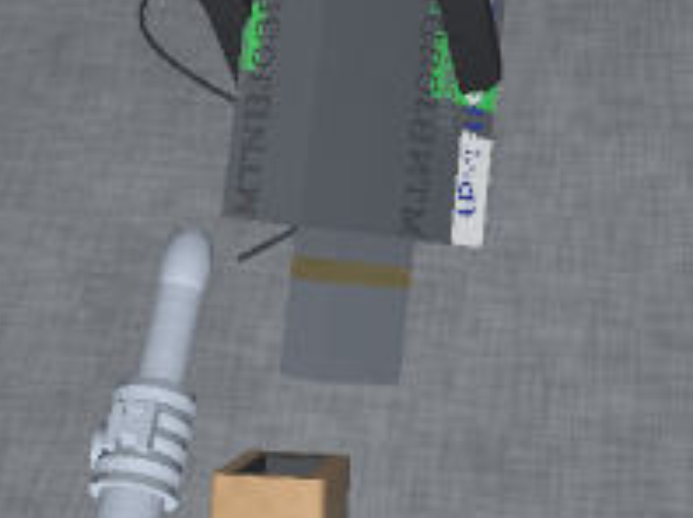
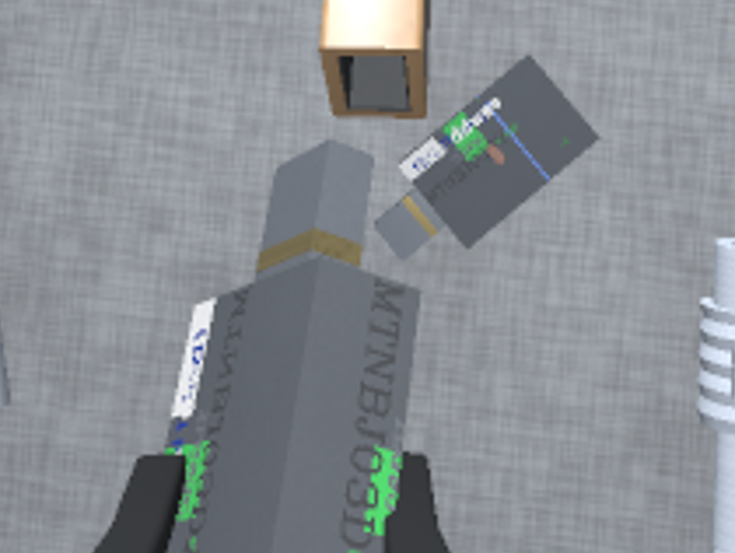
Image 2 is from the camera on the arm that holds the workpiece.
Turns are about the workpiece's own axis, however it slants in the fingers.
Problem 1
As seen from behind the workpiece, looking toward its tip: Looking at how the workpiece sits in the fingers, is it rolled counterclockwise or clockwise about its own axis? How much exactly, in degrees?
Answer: 31° clockwise
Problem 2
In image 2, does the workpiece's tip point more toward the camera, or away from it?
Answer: away
